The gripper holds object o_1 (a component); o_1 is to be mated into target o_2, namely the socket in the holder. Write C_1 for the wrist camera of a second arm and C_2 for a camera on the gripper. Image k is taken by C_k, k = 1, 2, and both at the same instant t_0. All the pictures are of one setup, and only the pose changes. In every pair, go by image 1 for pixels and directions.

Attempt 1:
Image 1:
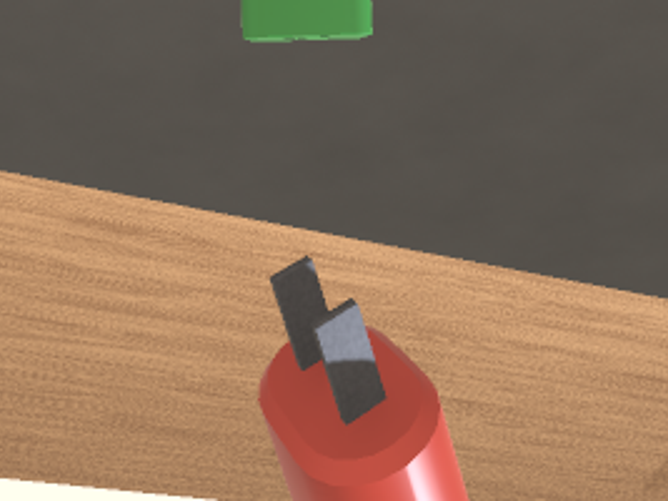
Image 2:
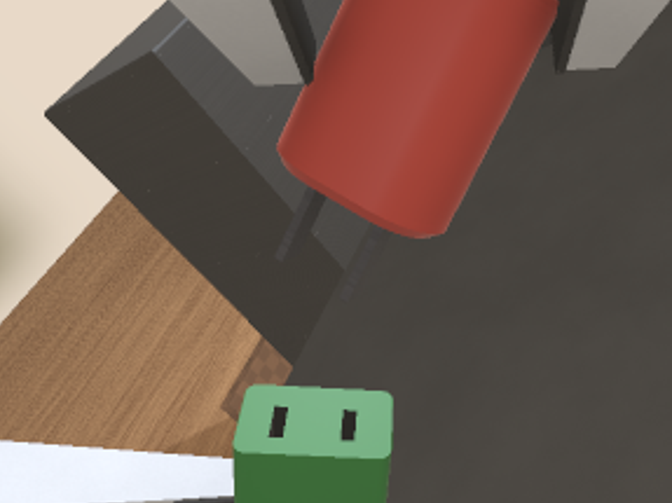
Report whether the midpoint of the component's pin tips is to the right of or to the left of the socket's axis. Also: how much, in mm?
0 mm
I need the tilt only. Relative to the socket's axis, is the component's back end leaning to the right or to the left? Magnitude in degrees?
Right, 14°

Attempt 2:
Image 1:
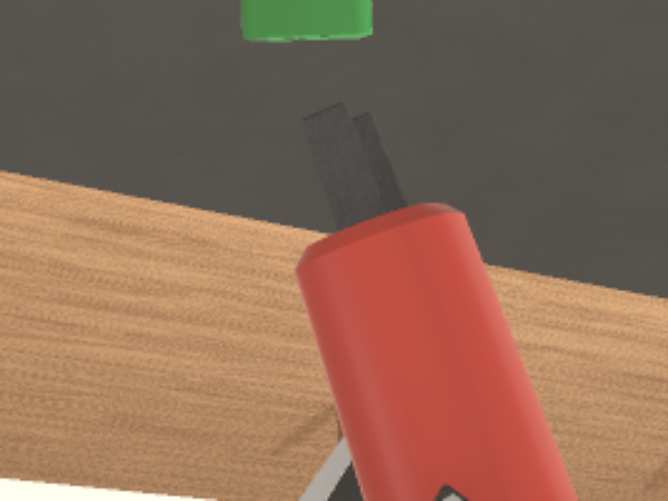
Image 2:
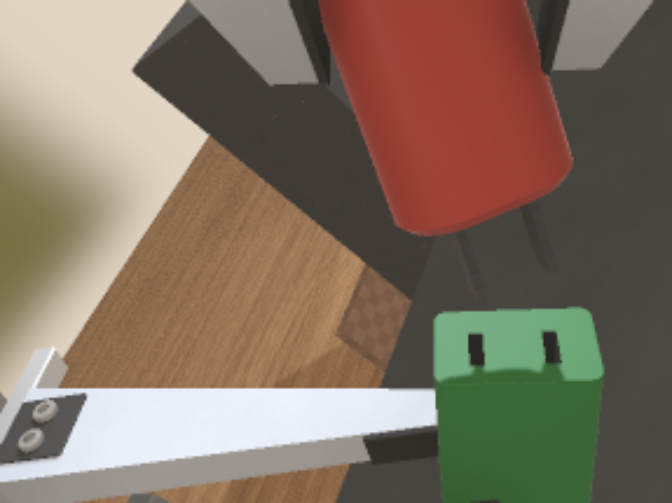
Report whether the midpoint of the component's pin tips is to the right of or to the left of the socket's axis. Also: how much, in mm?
Right, 5 mm
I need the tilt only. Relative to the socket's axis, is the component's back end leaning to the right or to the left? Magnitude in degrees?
Right, 17°

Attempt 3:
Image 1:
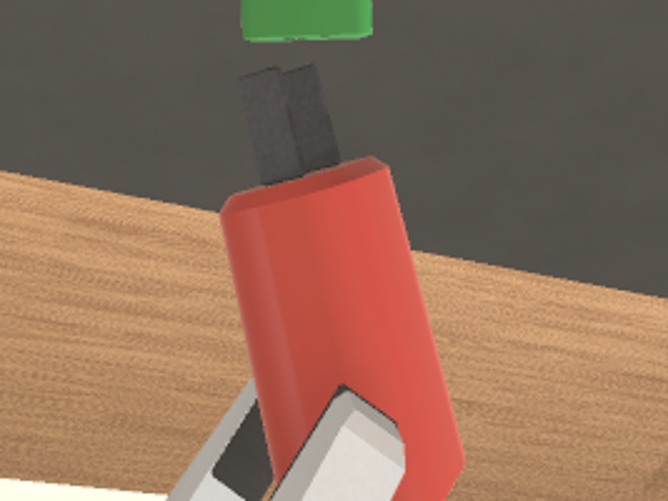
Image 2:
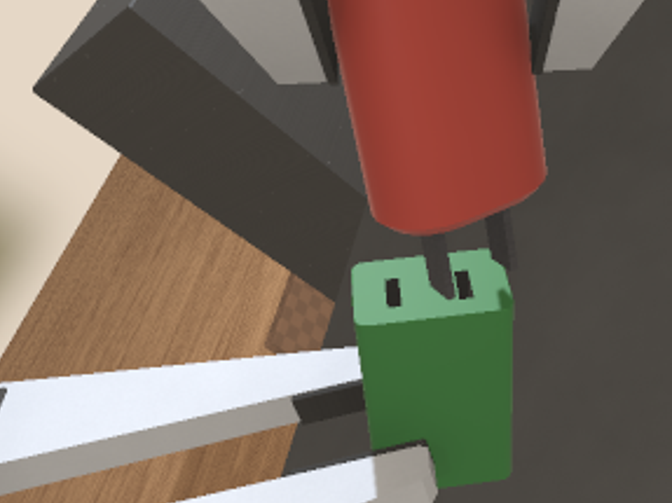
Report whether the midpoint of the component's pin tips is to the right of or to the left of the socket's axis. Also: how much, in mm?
Left, 3 mm
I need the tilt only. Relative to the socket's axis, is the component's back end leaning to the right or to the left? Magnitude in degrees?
Right, 12°

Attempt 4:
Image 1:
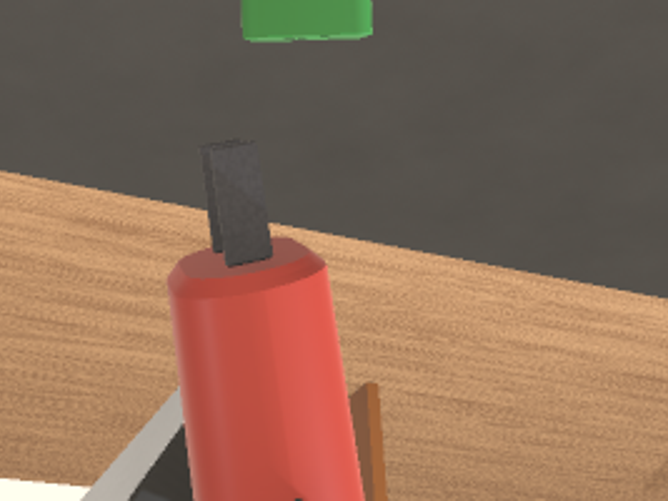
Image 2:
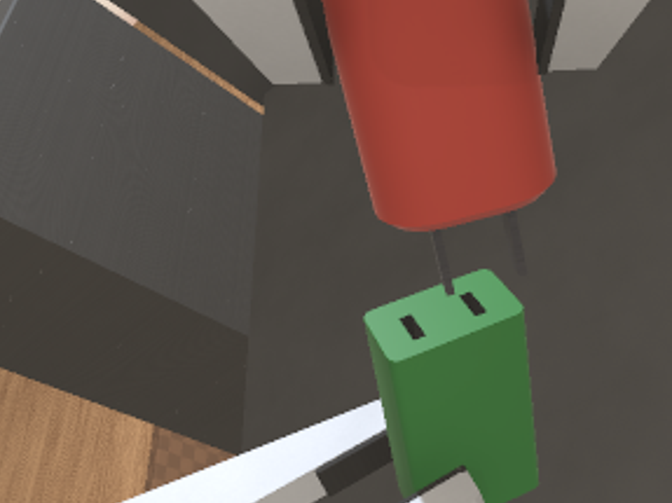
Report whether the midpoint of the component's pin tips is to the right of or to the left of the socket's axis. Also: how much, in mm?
Left, 11 mm
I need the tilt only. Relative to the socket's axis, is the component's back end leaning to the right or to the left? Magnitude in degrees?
Right, 7°

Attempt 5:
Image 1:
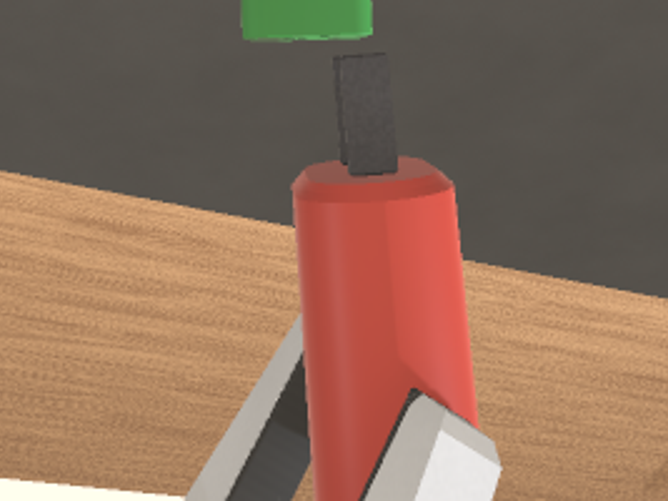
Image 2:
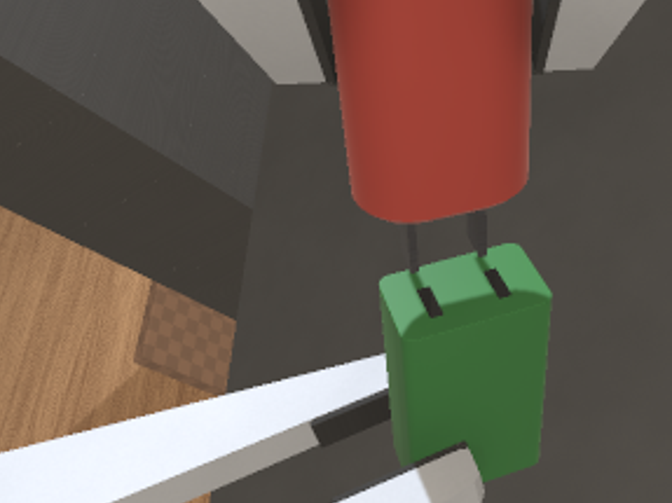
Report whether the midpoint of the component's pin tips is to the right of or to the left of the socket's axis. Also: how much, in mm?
Right, 8 mm
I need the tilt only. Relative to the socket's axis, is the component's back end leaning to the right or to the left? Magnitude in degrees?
Right, 2°

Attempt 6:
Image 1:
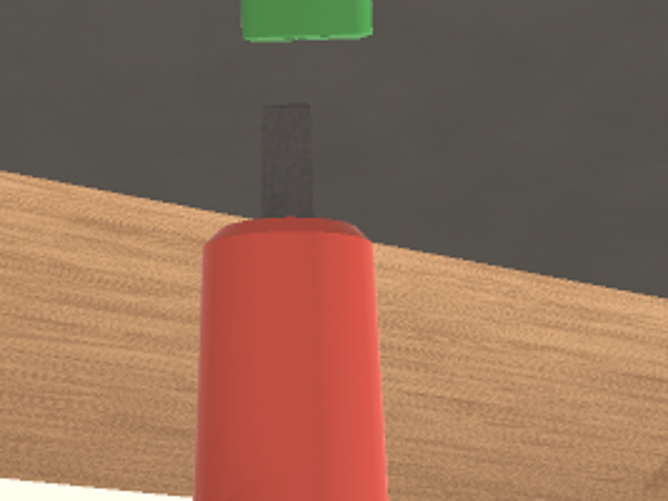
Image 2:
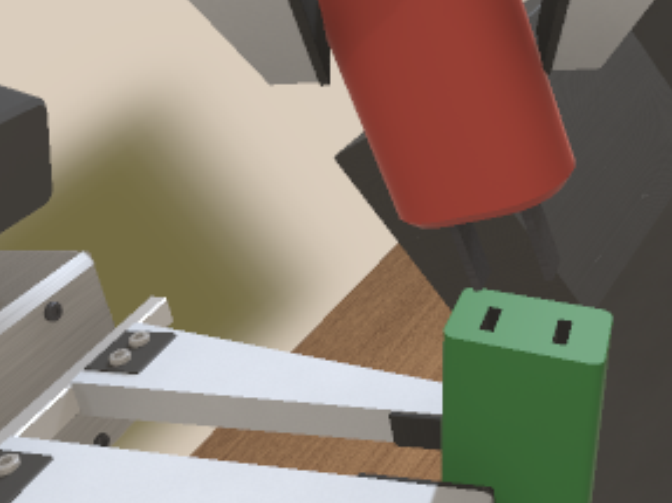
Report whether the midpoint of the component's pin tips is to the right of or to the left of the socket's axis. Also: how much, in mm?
Left, 2 mm
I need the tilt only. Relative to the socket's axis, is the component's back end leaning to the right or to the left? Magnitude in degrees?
Left, 1°
